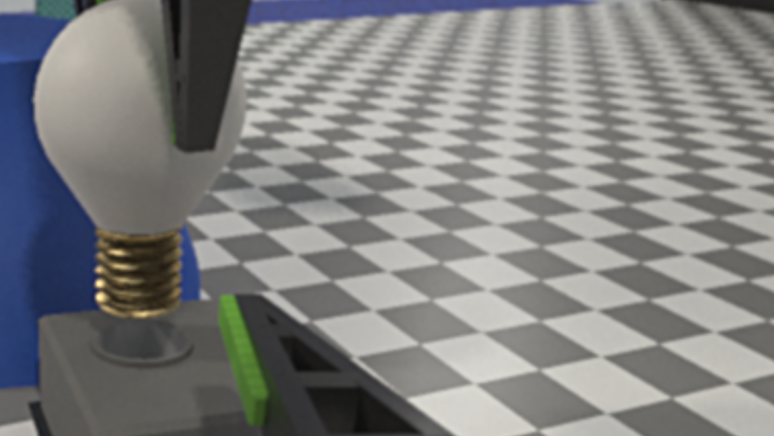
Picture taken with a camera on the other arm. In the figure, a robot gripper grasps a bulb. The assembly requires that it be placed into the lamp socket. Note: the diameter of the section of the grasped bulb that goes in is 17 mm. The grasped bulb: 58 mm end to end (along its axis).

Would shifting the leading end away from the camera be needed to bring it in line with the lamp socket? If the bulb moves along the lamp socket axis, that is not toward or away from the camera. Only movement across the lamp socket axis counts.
no

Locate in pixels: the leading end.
(138, 303)

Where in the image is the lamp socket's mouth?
(141, 339)

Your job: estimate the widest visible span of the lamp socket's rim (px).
90

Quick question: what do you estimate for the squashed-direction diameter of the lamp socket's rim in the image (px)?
38

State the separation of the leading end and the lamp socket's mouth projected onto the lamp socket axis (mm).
6

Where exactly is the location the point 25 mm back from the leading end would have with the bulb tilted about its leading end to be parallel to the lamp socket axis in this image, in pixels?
(139, 180)

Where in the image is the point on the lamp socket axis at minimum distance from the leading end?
(141, 310)

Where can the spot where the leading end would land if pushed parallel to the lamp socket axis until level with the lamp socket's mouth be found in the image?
(138, 332)

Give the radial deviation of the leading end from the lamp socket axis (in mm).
4
